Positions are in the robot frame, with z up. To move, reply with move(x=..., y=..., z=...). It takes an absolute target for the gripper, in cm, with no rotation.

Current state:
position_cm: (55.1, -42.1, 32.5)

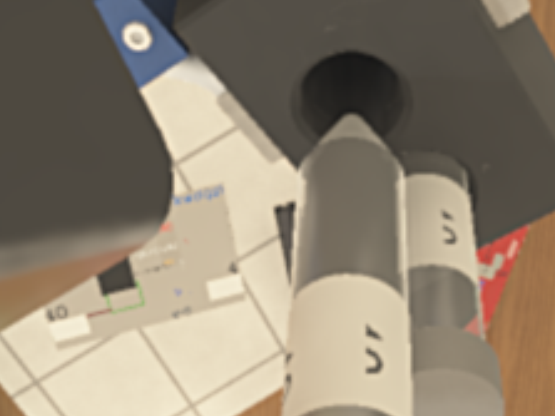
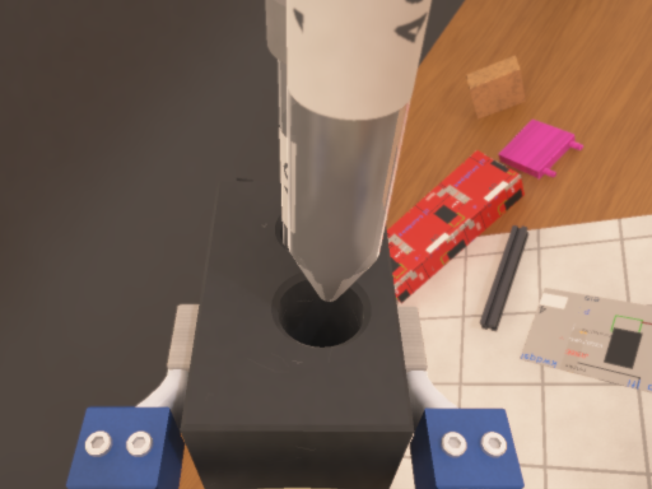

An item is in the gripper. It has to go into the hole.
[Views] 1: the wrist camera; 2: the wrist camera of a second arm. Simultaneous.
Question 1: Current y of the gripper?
-42.1
